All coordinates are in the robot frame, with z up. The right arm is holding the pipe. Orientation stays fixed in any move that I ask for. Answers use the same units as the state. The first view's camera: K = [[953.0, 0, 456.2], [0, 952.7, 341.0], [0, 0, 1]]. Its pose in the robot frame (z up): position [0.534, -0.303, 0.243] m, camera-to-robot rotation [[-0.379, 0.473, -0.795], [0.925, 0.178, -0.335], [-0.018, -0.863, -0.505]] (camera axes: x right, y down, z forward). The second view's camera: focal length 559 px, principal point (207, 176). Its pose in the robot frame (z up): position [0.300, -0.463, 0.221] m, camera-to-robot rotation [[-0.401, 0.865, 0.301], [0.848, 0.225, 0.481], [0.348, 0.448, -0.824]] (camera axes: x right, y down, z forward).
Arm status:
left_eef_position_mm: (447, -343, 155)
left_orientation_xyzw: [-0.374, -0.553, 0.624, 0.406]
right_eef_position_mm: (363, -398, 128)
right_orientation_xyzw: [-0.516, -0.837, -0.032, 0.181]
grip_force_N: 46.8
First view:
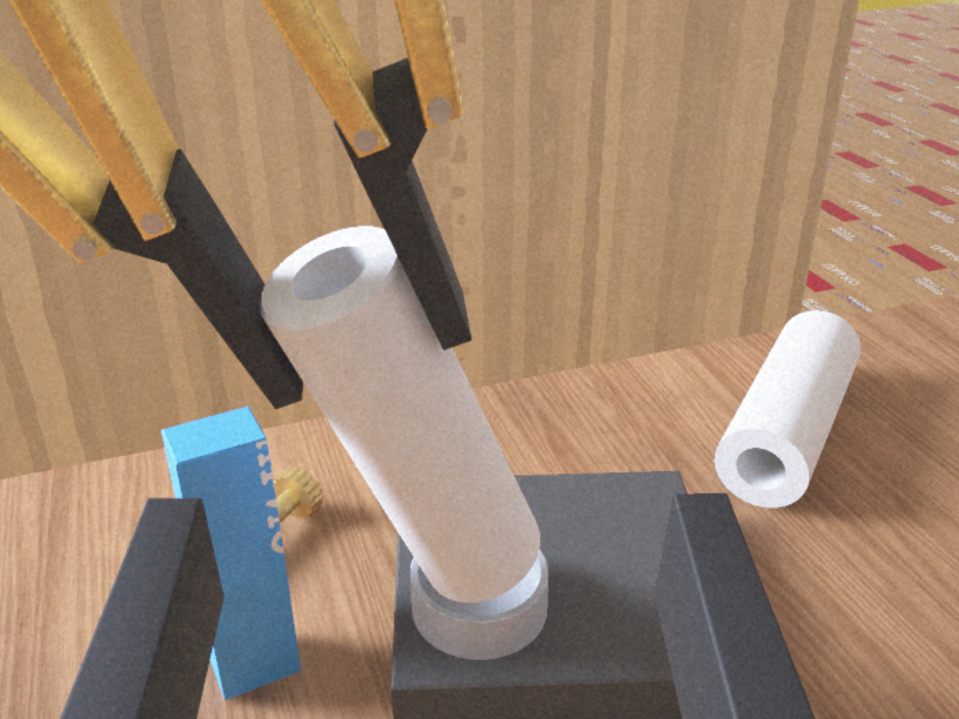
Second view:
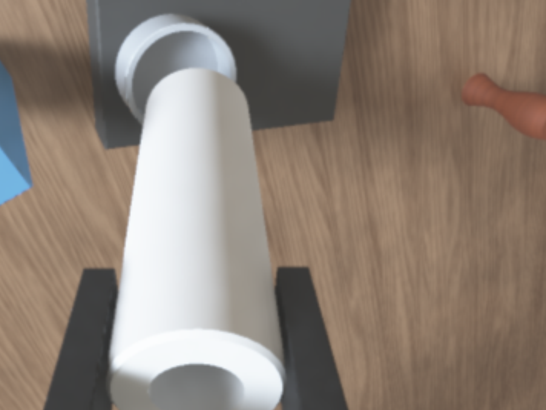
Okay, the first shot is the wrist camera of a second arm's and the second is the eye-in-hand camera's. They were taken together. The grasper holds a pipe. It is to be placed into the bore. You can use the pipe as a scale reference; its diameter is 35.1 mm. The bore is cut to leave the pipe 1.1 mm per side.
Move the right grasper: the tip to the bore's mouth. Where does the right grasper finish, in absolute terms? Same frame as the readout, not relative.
(357, -401, 114)

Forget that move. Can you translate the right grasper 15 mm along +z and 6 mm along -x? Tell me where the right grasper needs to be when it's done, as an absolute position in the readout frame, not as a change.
(357, -398, 143)
